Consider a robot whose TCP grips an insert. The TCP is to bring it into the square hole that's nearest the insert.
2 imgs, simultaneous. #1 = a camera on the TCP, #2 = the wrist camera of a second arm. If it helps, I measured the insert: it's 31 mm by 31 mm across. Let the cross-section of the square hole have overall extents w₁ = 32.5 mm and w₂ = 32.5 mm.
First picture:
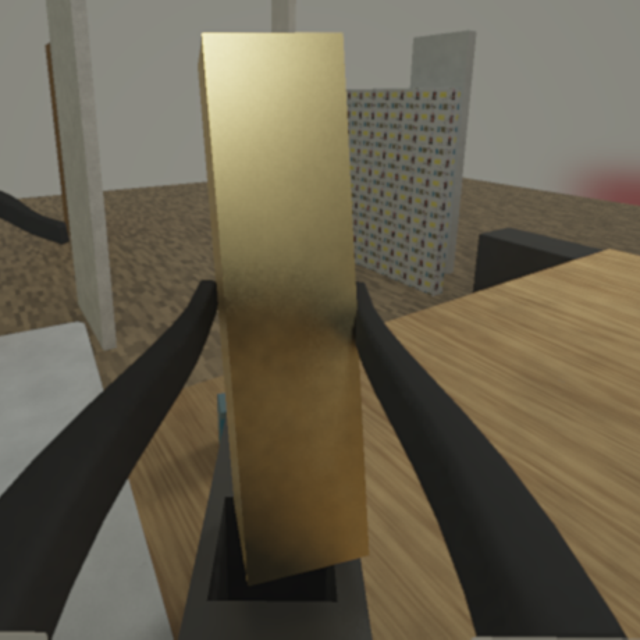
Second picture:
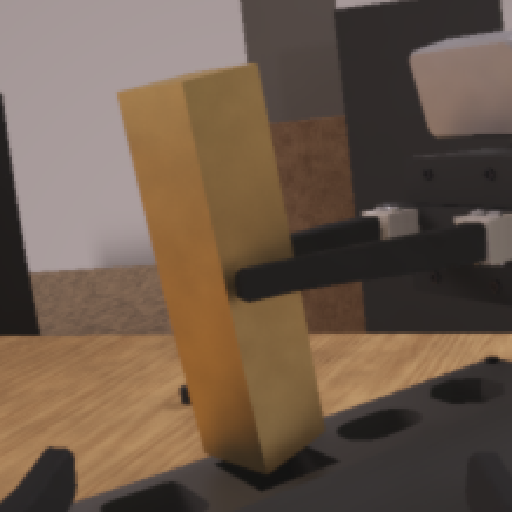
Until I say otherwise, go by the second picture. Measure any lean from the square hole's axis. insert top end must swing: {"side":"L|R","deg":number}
{"side":"R","deg":4.5}
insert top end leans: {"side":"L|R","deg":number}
{"side":"L","deg":4.5}
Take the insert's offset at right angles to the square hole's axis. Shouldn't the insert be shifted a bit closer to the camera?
Yes
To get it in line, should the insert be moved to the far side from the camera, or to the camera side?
To the camera side, 5.1 mm.
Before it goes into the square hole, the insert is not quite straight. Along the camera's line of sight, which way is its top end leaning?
Toward the camera
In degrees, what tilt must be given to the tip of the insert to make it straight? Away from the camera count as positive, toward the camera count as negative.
-7.5°
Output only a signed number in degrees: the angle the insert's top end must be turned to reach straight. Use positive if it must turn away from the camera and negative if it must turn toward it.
7.5
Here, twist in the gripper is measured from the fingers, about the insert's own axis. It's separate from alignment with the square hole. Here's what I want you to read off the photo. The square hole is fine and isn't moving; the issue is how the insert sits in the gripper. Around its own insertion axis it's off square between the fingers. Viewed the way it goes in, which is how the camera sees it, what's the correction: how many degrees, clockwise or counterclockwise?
13.2 degrees clockwise
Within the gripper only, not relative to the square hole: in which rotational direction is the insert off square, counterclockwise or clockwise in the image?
Counterclockwise
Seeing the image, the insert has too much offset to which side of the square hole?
The left
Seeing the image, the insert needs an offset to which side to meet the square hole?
The right
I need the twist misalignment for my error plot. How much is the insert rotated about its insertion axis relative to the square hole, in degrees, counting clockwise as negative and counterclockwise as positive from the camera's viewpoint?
13.4°
